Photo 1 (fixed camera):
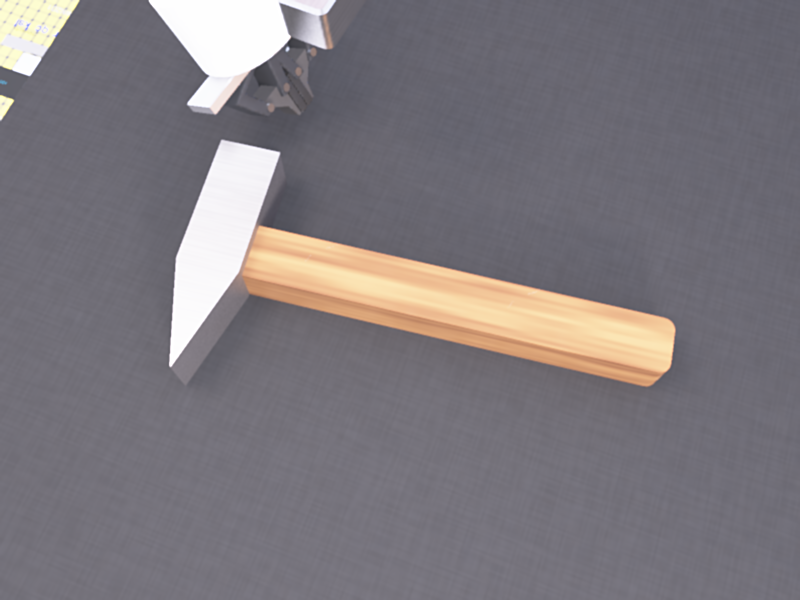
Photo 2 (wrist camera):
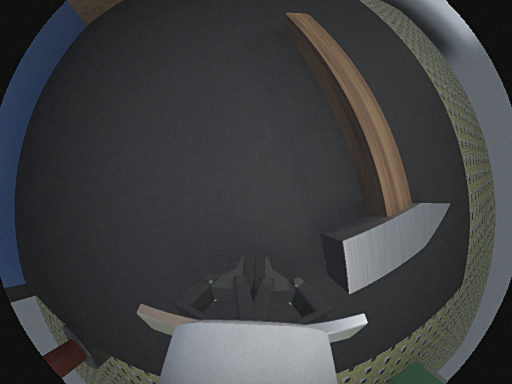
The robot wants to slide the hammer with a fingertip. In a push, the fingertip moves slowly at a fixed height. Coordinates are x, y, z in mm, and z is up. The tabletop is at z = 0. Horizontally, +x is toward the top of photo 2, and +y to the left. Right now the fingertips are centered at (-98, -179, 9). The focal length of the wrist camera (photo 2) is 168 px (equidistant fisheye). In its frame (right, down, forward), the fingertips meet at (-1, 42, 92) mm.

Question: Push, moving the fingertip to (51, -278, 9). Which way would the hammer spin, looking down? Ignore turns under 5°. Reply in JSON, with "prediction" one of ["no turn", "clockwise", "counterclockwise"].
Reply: {"prediction": "clockwise"}

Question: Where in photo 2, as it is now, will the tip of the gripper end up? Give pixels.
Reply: (362, 77)

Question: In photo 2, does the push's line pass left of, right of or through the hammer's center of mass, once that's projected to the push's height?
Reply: Left of it

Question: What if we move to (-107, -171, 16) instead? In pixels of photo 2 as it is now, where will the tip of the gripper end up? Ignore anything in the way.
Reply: (240, 282)
